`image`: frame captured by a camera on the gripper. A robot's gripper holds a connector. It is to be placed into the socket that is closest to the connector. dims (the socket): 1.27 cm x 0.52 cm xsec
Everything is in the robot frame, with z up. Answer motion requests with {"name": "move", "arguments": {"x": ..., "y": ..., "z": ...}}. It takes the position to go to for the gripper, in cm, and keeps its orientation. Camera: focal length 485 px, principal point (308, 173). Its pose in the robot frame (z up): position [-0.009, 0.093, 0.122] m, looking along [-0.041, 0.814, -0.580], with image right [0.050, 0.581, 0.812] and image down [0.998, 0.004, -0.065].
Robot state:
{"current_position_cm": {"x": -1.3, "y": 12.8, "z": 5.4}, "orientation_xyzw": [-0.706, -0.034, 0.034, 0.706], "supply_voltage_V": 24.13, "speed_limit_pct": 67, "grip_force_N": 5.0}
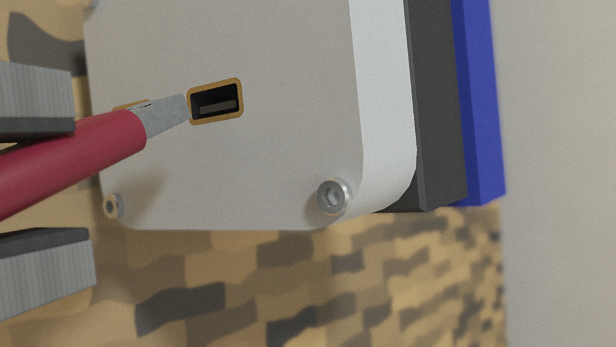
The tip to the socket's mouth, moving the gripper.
{"name": "move", "arguments": {"x": -1.5, "y": 13.6, "z": 5.8}}
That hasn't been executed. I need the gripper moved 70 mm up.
{"name": "move", "arguments": {"x": -1.3, "y": 12.8, "z": 12.4}}
